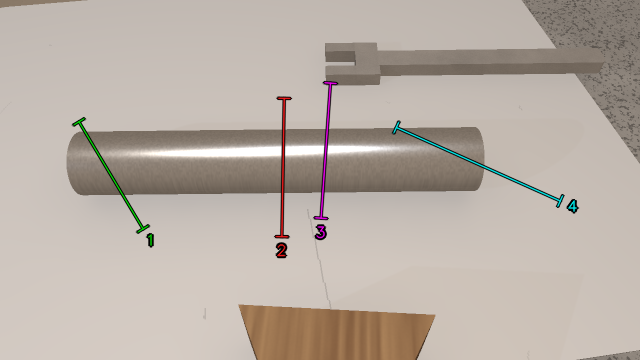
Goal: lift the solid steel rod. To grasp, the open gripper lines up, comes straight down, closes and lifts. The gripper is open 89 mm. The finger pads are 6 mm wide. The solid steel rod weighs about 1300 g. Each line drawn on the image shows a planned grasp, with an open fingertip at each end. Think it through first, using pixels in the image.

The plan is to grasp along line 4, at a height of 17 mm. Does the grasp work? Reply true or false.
Open fingertips: (396, 127) and (560, 200)
Way in: clear.
The fingers overlap it by 16 mm from their tips.
They meet a corner or a slope.
That's too steep for friction to hold.
Answer: false
